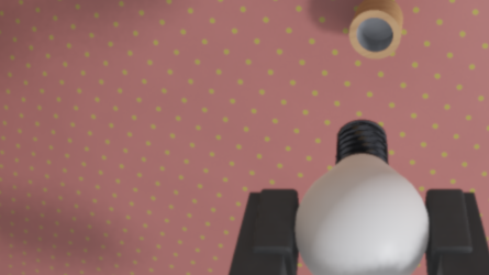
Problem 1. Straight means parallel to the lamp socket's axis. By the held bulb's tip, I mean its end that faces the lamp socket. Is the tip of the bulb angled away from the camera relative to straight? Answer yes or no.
no
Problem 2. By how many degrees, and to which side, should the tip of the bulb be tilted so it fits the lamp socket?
8° to the right
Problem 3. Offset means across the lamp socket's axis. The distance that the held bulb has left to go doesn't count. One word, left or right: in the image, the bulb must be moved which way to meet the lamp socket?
left
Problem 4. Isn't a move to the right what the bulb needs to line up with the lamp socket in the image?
No
